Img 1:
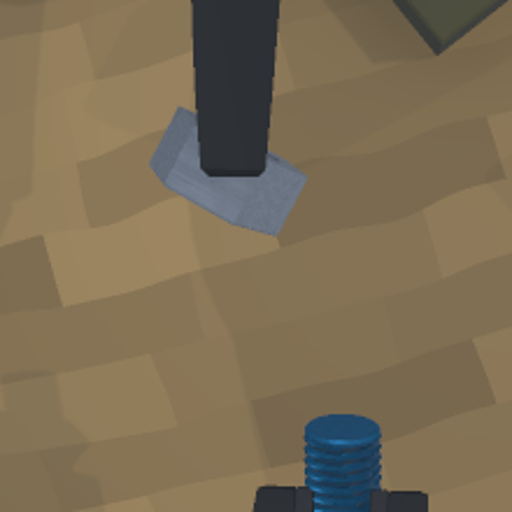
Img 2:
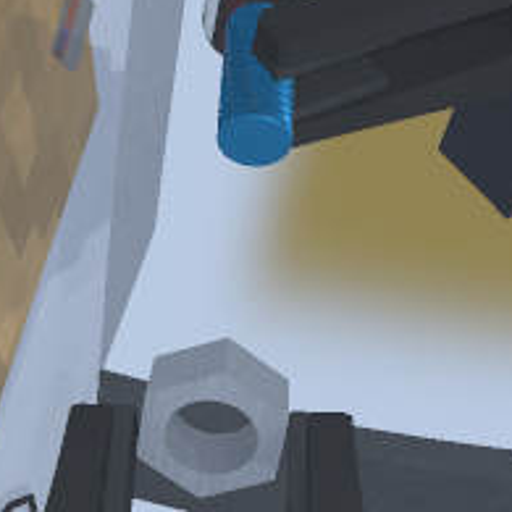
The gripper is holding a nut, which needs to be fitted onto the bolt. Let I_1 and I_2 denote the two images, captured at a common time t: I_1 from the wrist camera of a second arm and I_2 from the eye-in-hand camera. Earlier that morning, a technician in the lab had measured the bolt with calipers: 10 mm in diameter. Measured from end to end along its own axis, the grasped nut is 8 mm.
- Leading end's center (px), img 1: [211, 201]
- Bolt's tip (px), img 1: [342, 426]
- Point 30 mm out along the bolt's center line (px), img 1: [343, 195]
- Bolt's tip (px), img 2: [254, 142]
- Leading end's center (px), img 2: [216, 398]
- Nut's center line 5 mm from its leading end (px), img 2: [213, 421]
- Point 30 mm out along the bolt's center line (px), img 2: [246, 339]
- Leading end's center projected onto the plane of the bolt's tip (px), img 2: [227, 221]
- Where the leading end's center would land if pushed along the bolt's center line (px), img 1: [215, 416]

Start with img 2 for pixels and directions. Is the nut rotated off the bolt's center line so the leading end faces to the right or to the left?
Right

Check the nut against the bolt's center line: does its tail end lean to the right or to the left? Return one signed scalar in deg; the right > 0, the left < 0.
-1.7

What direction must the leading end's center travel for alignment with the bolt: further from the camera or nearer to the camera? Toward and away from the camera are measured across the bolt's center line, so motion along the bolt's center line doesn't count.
Nearer

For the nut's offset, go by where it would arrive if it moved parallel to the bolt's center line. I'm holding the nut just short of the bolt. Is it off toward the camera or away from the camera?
It's off away from the camera.

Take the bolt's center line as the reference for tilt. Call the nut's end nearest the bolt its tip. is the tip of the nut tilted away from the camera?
yes

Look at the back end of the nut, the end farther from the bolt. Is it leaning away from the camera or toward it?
Toward it

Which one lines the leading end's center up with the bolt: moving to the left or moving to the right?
Right

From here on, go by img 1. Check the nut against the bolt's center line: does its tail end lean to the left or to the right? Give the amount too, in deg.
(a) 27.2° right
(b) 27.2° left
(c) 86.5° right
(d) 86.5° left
a

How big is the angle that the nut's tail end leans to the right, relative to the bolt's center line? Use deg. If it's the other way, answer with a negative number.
27.2

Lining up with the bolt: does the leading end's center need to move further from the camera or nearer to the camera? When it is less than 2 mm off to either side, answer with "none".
Nearer
